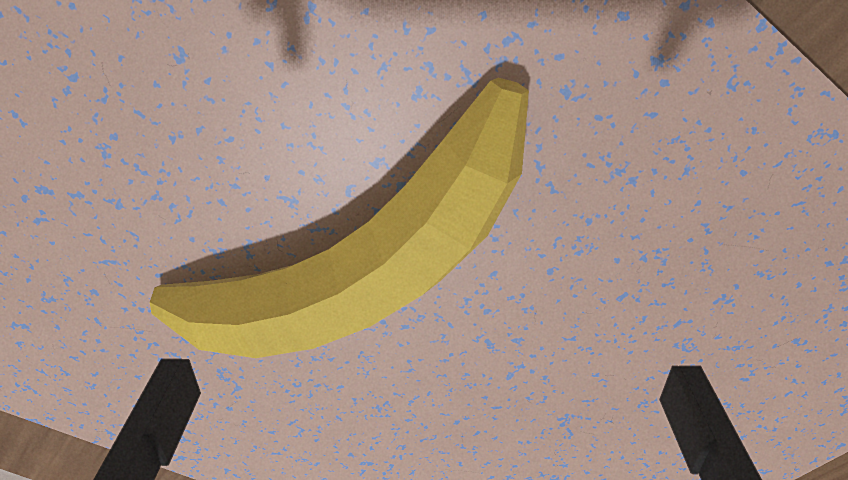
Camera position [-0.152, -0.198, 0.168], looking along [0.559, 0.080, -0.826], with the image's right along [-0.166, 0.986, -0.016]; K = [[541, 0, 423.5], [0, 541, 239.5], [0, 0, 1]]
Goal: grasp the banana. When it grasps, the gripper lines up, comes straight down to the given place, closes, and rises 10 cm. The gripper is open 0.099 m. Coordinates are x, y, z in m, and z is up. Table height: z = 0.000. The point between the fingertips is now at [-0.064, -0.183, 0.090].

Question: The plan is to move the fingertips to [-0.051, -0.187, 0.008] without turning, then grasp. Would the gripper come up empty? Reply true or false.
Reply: false
